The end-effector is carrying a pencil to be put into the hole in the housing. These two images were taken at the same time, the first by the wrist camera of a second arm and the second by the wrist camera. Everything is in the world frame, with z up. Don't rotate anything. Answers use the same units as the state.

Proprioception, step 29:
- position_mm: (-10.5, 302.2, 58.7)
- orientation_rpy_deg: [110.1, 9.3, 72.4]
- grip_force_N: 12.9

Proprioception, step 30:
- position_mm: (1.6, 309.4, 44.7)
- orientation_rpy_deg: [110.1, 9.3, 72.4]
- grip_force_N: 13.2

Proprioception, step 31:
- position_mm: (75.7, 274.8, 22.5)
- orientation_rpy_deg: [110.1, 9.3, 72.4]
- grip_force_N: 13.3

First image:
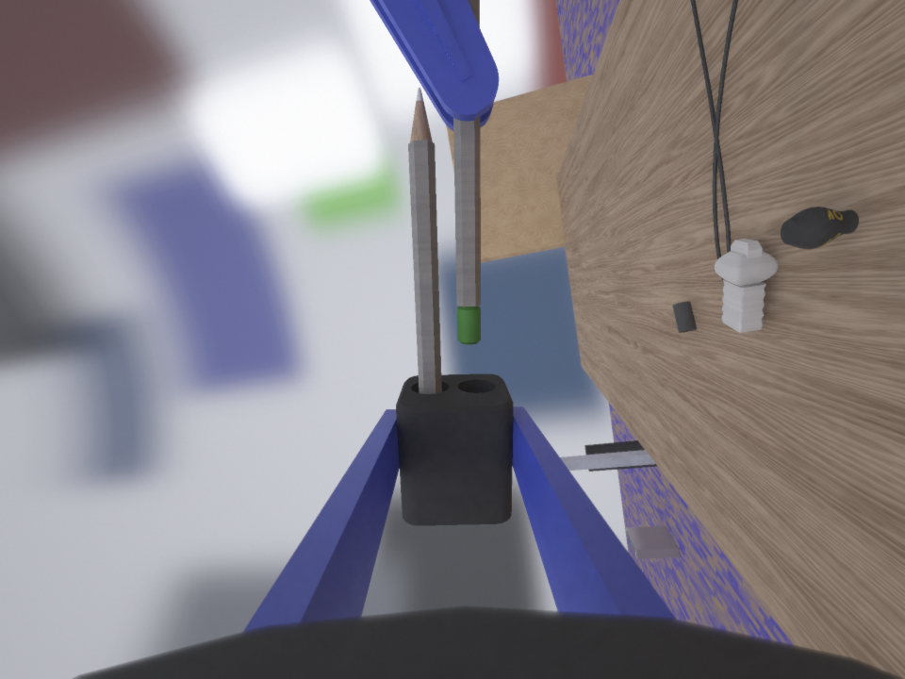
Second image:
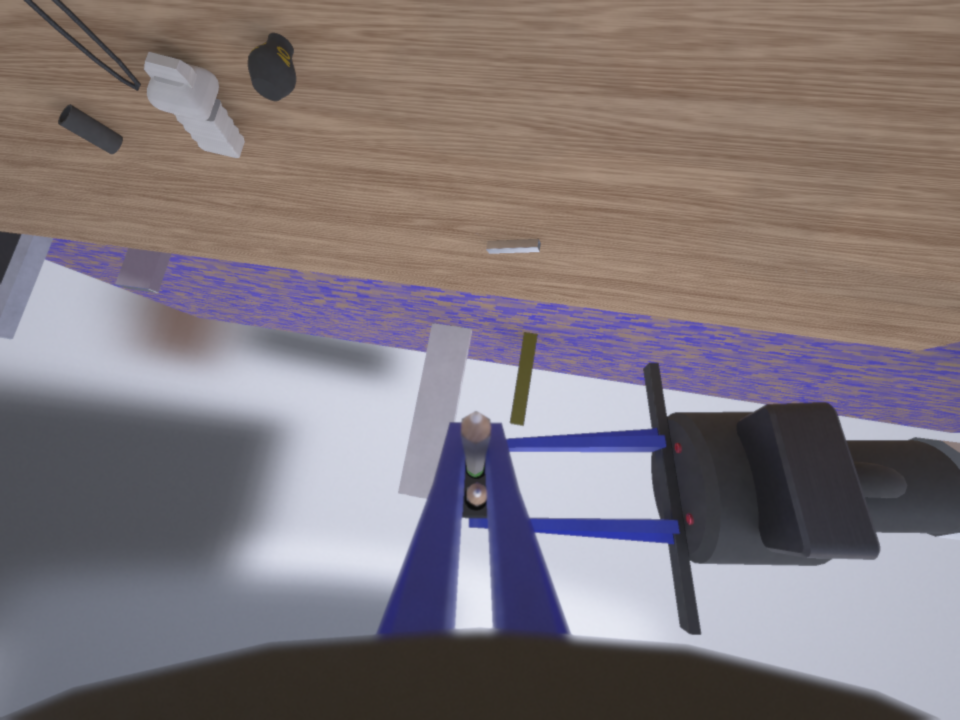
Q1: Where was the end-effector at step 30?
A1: (1.6, 309.4, 44.7)
